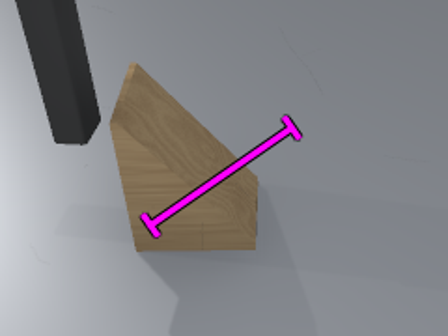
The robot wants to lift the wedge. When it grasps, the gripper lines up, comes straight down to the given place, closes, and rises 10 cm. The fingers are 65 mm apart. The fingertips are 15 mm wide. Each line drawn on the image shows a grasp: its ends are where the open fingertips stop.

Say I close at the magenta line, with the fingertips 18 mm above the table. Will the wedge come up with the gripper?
No
